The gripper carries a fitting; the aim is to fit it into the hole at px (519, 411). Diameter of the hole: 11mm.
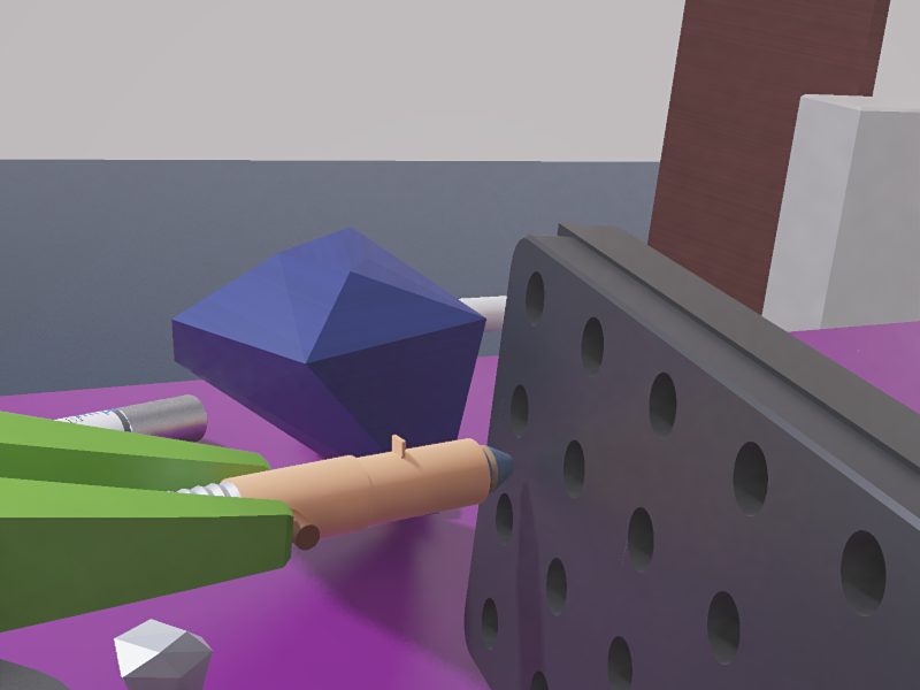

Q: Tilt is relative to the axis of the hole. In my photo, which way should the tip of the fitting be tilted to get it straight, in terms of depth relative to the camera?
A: Toward the camera

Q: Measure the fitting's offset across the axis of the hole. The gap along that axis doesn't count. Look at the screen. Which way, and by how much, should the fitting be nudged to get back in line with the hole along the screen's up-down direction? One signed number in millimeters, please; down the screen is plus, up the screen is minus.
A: -10.9 mm

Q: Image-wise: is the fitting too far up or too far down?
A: Too far down

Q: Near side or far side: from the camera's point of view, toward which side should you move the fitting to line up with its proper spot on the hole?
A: Far side

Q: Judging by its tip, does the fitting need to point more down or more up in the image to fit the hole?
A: down

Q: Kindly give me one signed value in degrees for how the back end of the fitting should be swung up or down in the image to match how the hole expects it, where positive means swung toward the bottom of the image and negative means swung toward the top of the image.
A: -10°
